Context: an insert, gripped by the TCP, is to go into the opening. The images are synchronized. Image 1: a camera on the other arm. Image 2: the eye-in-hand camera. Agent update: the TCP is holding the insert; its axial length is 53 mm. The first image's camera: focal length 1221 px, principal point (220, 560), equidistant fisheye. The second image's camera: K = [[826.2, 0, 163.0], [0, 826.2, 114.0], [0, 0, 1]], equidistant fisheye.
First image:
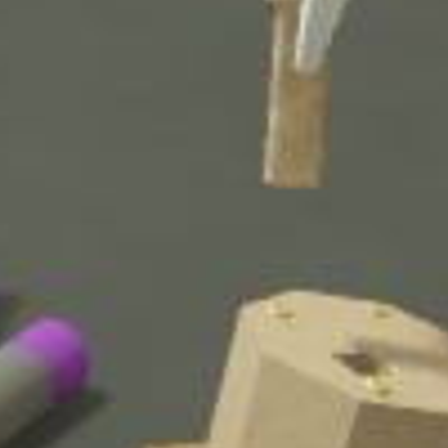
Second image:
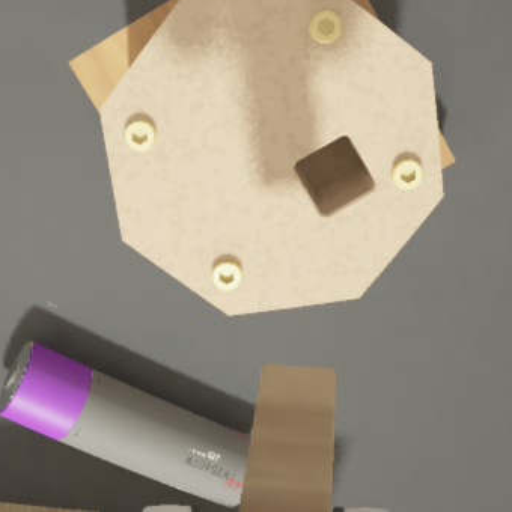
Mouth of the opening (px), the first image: (365, 363)
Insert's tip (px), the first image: (291, 181)
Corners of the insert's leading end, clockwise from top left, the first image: (264, 176), (314, 179), (319, 187), (267, 184)
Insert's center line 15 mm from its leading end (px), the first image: (297, 110)
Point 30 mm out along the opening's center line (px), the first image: (404, 234)
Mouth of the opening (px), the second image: (335, 176)
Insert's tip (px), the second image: (296, 395)
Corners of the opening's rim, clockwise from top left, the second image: (291, 165), (347, 132), (377, 186), (322, 218)
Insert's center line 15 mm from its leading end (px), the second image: (289, 465)
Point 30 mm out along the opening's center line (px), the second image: (360, 229)
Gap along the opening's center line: 33 mm
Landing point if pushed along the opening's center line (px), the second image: (284, 304)
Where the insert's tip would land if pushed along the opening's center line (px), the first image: (253, 326)
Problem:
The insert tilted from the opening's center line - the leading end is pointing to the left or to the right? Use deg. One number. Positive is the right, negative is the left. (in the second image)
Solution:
+9
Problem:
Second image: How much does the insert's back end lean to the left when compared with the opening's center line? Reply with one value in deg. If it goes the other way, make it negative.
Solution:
+9
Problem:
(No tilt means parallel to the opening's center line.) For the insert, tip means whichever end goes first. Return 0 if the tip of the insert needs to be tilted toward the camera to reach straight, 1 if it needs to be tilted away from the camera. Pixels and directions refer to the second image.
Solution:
1
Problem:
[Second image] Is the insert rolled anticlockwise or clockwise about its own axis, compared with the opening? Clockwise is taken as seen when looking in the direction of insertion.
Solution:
Clockwise
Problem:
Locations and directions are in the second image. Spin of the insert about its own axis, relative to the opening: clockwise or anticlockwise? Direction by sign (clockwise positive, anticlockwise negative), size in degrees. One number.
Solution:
+32
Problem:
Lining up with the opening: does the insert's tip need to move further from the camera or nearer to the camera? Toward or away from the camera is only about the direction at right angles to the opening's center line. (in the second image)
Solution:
Nearer
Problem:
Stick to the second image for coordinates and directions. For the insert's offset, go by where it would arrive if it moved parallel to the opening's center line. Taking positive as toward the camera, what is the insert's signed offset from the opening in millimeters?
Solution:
-21 mm
